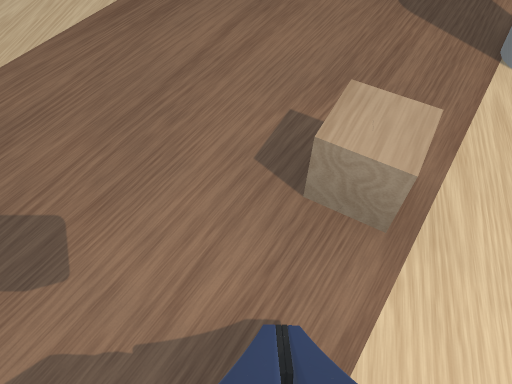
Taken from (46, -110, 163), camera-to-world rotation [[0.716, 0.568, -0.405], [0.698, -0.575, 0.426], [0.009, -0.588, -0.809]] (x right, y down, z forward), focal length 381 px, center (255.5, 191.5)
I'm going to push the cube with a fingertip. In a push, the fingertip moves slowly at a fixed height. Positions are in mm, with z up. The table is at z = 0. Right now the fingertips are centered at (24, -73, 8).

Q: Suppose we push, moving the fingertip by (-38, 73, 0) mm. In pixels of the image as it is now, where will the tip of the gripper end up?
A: (321, 179)

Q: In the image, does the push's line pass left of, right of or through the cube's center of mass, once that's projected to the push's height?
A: Left of it

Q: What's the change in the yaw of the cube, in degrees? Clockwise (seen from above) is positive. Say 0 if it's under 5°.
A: 19

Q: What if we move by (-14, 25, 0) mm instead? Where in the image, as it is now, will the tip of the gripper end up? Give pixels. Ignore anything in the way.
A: (294, 271)

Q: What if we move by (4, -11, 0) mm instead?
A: (270, 367)
